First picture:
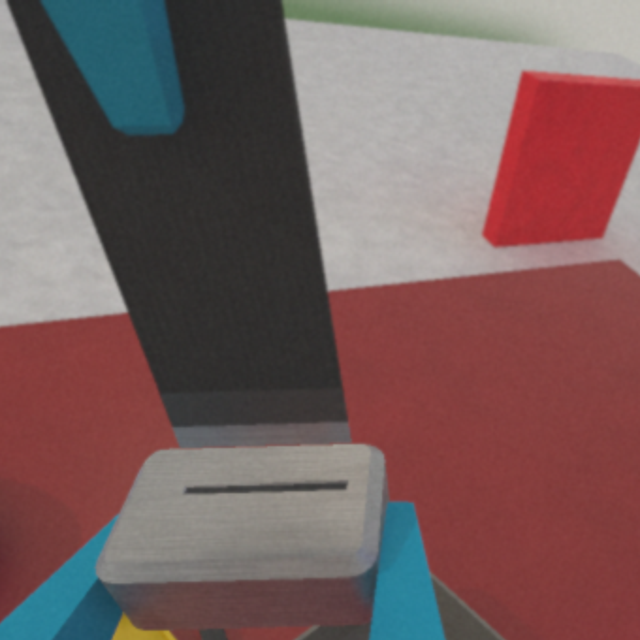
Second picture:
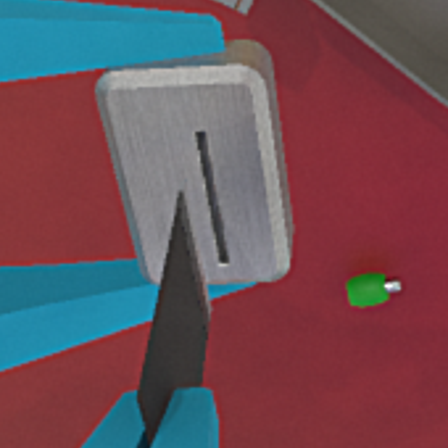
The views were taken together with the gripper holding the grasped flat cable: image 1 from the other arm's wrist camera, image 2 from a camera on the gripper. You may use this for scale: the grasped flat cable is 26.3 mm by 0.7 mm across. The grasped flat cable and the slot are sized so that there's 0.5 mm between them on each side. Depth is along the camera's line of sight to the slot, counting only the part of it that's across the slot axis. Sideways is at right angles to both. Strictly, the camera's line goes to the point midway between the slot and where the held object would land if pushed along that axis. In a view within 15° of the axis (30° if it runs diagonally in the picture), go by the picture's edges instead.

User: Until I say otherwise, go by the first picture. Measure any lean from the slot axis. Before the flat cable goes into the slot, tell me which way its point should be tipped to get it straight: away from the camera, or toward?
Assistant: Away
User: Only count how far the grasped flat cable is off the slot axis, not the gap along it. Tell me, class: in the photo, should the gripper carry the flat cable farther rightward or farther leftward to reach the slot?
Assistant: It should carry it farther leftward.
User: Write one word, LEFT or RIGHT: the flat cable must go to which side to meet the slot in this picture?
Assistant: LEFT
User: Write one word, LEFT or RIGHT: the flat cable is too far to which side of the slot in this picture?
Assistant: RIGHT
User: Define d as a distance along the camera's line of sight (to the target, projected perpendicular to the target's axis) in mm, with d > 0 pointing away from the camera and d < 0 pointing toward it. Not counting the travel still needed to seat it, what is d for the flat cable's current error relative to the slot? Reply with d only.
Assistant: -2.7
